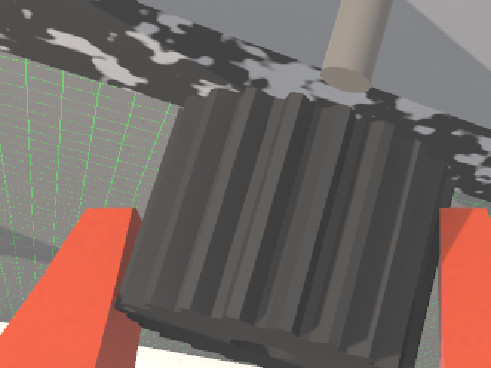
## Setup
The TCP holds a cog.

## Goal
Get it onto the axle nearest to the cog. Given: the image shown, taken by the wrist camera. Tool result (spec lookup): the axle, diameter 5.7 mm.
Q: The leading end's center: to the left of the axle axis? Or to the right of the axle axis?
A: left
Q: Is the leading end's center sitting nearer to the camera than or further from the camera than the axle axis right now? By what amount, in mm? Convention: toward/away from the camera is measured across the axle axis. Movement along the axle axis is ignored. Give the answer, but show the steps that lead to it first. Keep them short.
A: Leading end at [317, 157], axle at [345, 80]
Gap along the axis ≈ 11.4 mm
Pushed straight on, it lands at [344, 60]
Its miss has a component of 18.9 px nearer to the camera
Scale that way ≈ 4.13 px/mm
Offset = 18.9 / 4.13 = 4.6 mm
Final answer: nearer, 4.6 mm
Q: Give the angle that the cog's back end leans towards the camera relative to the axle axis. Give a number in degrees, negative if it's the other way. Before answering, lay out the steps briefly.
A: Leading end at [317, 157]
20 mm back along its center line: [265, 346]
If it were straight, that would be at [264, 345]
The difference has a component of 0.0 px nearer to the camera
At about 1.45 px/mm, that's 0.0 / 1.45 = 0.0 mm
Its back end leans asin(0.0 / 20) = 0° that way
Final answer: 0
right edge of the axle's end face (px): [370, 87]
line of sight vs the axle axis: 64°
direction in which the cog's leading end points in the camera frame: [0.22, -0.94, 0.27]
